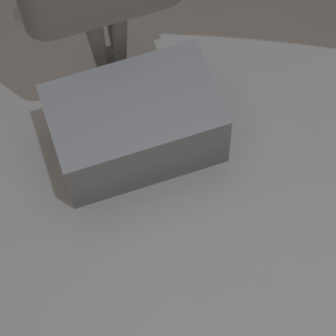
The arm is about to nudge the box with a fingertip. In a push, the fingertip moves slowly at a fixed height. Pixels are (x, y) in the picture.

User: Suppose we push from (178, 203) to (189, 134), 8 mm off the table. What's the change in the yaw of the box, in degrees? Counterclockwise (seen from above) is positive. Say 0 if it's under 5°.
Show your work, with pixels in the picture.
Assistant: In the picture, it goes mostly up.
The center of mass is at (135, 124). Projected to the push's height, it's at (136, 137).
The push's line passes right of the center of mass.
Pushing up, right of the center of mass, turns it counterclockwise.
Answer: 27
